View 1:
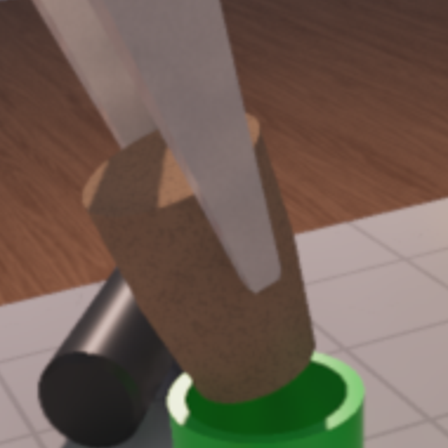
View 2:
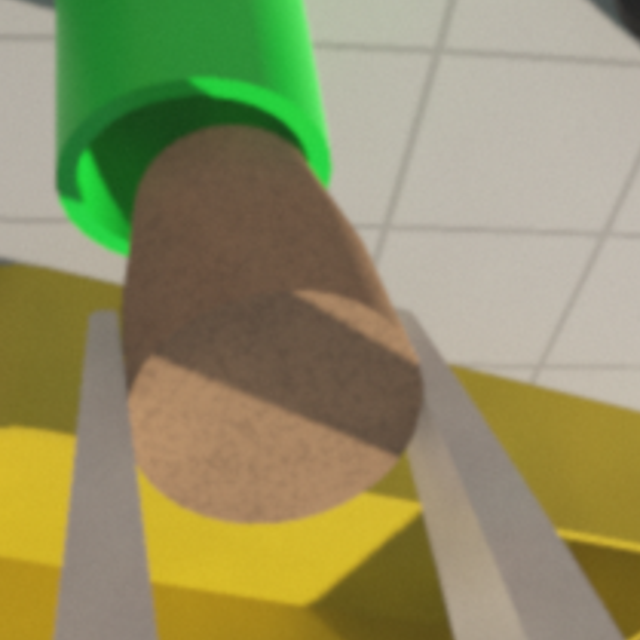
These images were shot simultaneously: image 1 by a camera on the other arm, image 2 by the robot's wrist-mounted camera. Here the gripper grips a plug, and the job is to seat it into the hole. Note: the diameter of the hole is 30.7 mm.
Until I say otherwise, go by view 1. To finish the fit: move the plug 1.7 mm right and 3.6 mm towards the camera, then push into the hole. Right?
No. Swing the plug's tail end 16.6° right and 5.8° away from the camera, pivoting on its leading end. Then make that move, and push it straight in.
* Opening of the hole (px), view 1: (265, 393)
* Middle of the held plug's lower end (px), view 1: (254, 361)
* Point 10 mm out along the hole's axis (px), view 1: (262, 344)
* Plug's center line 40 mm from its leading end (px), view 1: (173, 172)
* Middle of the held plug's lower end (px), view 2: (226, 206)
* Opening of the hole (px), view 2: (194, 179)
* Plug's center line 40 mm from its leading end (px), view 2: (273, 403)
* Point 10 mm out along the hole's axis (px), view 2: (198, 237)
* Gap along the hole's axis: 4.8 mm
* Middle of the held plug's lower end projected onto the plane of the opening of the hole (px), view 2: (224, 179)
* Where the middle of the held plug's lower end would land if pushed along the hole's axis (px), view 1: (256, 384)

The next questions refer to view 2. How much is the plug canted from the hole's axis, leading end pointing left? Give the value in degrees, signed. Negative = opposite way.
4.1

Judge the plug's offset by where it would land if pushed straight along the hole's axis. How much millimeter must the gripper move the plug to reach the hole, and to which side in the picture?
3.9 mm to the left

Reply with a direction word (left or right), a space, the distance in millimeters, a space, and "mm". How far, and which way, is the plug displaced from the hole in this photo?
right 3.9 mm
